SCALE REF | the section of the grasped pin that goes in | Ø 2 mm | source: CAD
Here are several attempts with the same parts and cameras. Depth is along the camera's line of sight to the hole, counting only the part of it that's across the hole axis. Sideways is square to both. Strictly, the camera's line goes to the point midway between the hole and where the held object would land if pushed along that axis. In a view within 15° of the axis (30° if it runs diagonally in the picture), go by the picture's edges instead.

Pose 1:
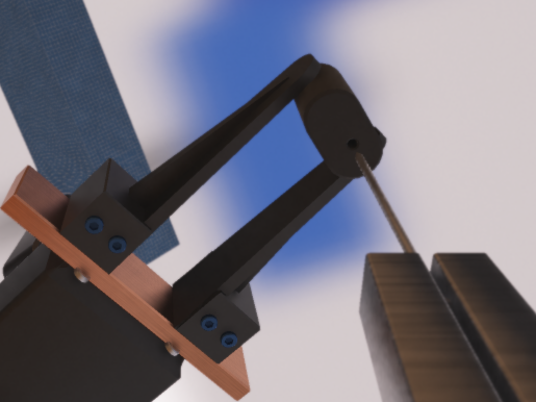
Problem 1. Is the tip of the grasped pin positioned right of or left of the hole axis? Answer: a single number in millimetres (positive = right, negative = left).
-0.1
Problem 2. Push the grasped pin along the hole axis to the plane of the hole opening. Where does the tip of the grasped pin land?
x=352, y=144

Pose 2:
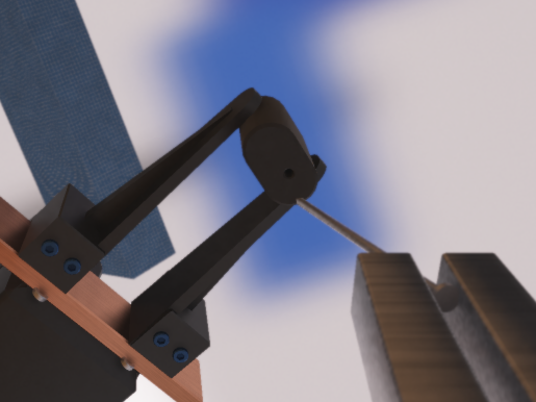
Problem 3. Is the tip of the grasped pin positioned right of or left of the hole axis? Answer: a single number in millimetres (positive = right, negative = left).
0.0
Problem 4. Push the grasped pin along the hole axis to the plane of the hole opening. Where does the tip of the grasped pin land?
x=289, y=173

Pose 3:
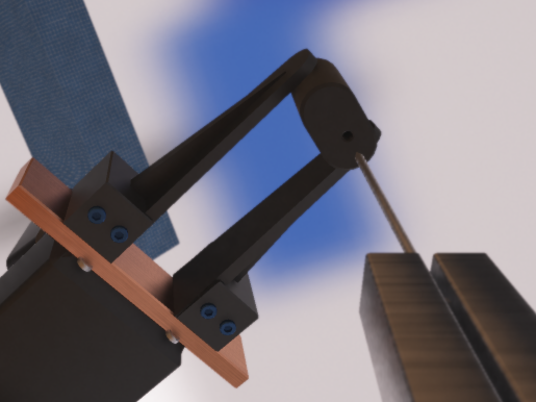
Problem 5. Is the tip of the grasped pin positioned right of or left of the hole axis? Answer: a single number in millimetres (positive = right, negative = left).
0.0
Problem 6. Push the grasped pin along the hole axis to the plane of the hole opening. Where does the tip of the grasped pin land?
x=347, y=136

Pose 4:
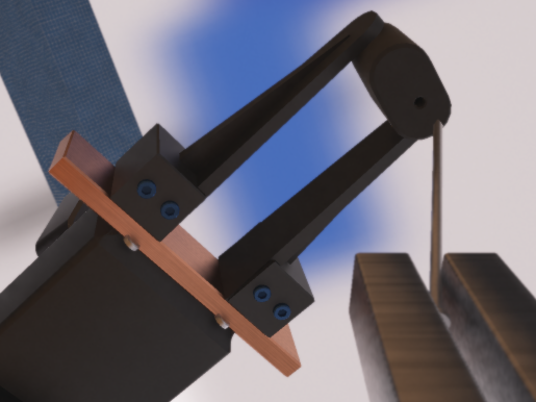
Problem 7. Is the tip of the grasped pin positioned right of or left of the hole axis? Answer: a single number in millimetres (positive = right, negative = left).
2.6
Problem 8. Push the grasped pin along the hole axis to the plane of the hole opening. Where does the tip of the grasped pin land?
x=430, y=111

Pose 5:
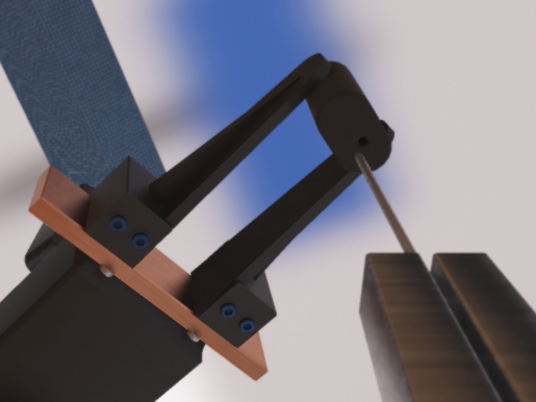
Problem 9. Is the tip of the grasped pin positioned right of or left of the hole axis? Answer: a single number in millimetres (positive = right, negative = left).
-2.5
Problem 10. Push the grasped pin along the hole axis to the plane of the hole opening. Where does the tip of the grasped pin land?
x=346, y=131

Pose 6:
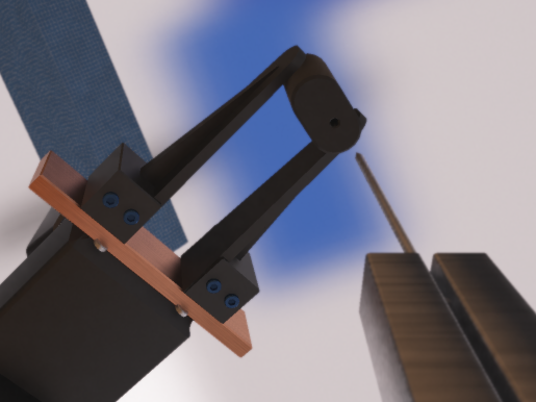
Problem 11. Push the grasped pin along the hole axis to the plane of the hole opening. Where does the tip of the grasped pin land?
x=334, y=111

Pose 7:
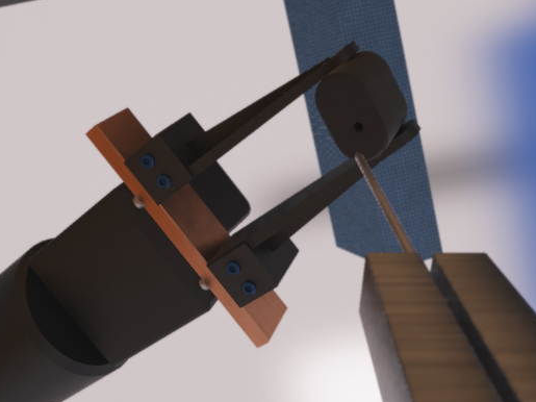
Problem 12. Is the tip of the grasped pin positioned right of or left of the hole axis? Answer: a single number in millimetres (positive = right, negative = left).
4.2
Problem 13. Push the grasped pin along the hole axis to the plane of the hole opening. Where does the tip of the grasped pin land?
x=374, y=129

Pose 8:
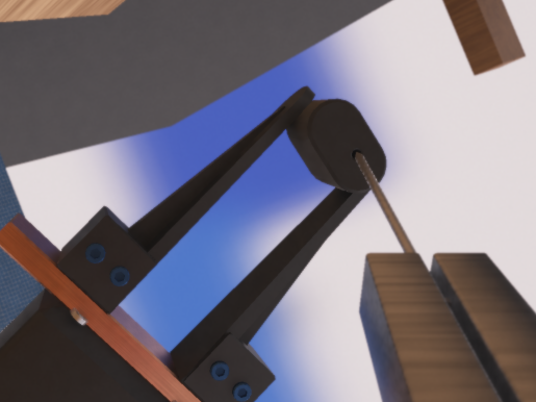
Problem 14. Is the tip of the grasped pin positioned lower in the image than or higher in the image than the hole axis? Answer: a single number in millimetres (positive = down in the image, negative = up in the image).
-0.4
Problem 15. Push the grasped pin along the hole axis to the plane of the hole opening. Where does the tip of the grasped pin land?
x=348, y=151
